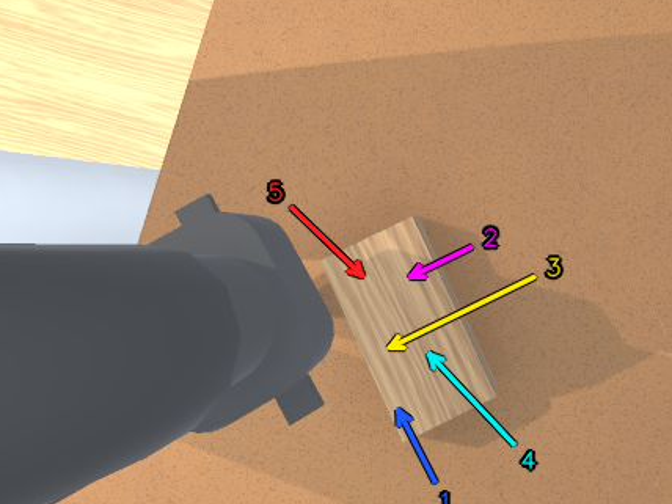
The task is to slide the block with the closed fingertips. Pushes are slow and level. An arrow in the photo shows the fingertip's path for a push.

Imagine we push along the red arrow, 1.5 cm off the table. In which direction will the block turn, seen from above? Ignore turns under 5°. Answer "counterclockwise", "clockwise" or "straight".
straight
